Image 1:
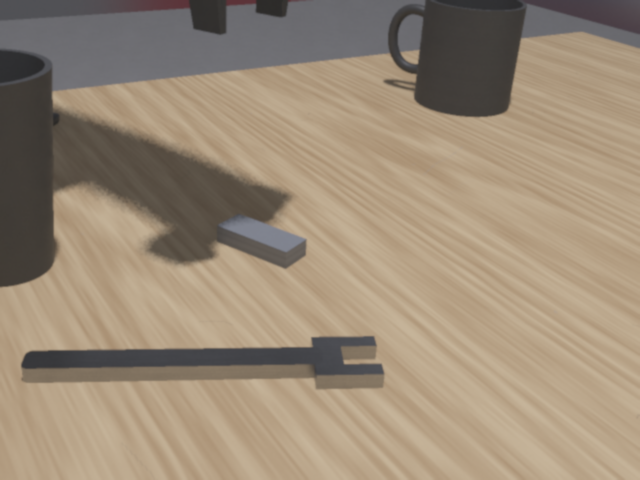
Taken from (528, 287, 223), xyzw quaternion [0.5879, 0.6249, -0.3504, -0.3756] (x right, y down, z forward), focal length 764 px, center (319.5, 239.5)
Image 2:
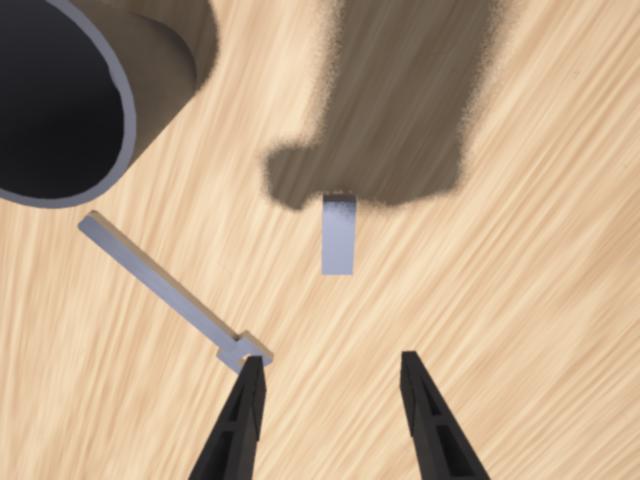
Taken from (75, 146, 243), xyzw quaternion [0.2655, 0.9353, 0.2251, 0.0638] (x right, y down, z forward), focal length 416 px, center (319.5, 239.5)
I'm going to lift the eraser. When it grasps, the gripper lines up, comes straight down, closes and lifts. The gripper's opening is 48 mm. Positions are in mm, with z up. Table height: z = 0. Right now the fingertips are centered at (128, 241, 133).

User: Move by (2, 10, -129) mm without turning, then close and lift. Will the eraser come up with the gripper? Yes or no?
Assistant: Yes
